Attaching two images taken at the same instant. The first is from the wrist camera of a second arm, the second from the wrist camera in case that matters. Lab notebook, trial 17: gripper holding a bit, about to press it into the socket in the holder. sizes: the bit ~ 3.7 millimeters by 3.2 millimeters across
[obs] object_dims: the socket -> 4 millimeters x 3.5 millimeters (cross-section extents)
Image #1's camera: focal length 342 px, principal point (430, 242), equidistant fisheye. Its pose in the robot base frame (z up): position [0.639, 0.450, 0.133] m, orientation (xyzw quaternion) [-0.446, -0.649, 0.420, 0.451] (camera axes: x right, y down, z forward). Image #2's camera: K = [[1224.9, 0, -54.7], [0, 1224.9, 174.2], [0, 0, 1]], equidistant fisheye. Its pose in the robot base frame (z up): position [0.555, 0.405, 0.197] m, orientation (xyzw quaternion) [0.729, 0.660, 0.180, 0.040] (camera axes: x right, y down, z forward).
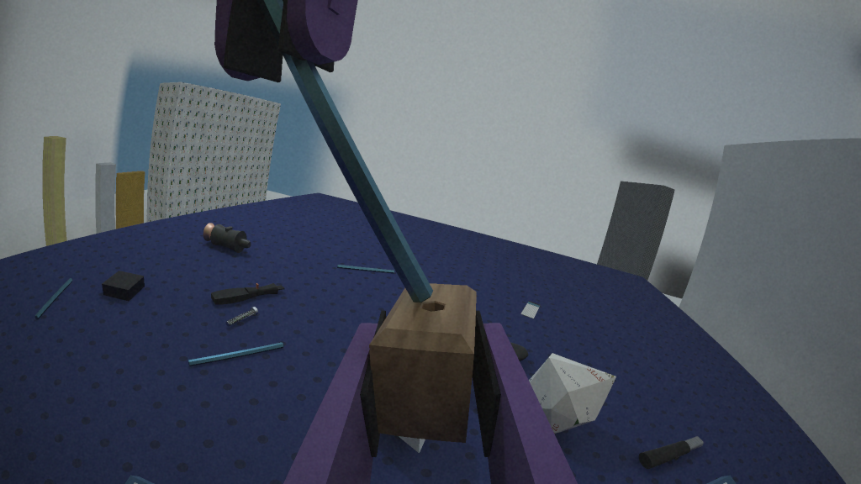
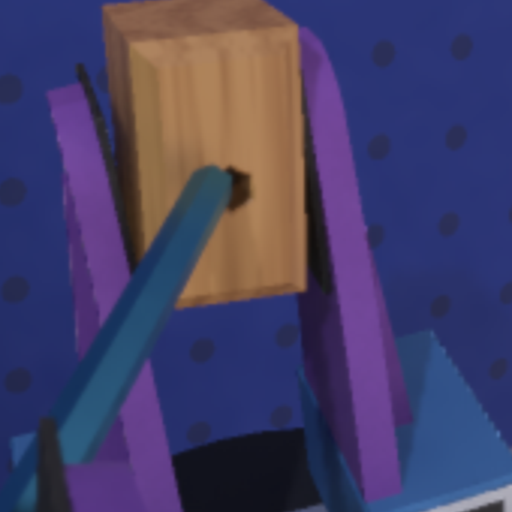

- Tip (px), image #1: (423, 297)
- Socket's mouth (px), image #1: (433, 306)
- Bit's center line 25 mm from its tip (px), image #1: (348, 157)
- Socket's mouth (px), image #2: (231, 190)
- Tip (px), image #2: (213, 182)
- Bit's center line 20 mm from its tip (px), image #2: (140, 314)
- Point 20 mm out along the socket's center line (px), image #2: (297, 288)
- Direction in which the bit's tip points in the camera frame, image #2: [0.42, -0.44, 0.79]
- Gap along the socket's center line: 1 mm
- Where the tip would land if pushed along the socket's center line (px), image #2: (210, 179)
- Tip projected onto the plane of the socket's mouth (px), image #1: (423, 302)
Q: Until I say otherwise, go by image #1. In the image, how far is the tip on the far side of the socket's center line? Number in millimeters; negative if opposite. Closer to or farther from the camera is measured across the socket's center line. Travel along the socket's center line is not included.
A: 1
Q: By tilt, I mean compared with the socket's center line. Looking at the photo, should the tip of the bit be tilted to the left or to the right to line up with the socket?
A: To the left.
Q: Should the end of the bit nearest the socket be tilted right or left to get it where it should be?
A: left
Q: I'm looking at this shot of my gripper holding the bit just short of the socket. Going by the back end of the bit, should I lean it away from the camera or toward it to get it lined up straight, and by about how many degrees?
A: Away from the camera, 3°
